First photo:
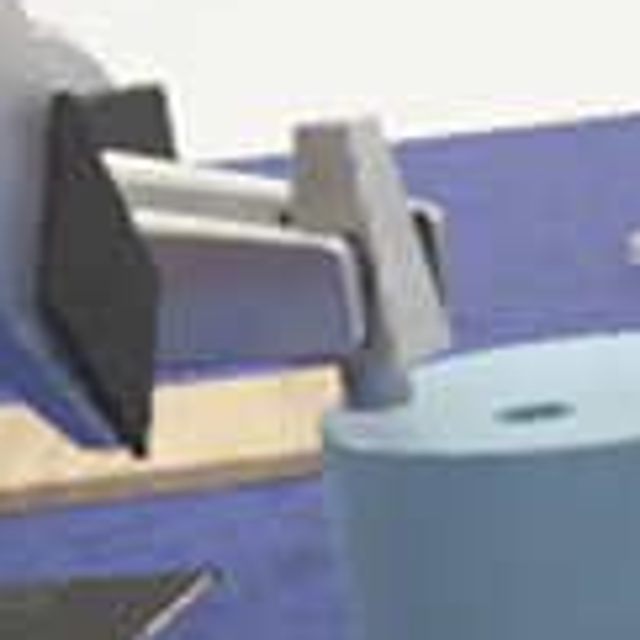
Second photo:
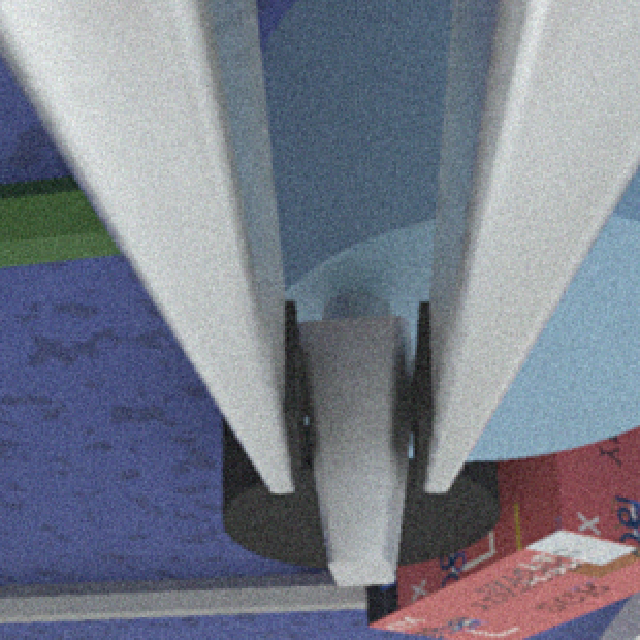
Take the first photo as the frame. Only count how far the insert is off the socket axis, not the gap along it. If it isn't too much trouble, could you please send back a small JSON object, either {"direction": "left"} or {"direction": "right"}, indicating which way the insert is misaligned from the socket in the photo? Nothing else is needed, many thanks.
{"direction": "left"}
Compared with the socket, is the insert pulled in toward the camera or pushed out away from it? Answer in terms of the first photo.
Pushed out
